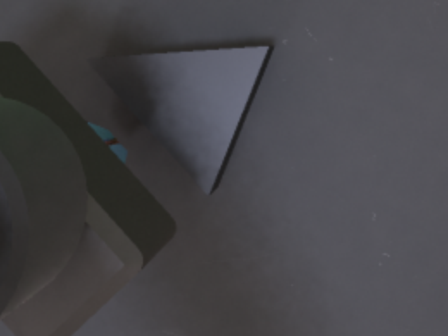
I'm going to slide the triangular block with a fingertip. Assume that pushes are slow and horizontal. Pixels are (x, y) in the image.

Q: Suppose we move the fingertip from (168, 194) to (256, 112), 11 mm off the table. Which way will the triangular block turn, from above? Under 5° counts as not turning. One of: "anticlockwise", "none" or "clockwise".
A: anticlockwise
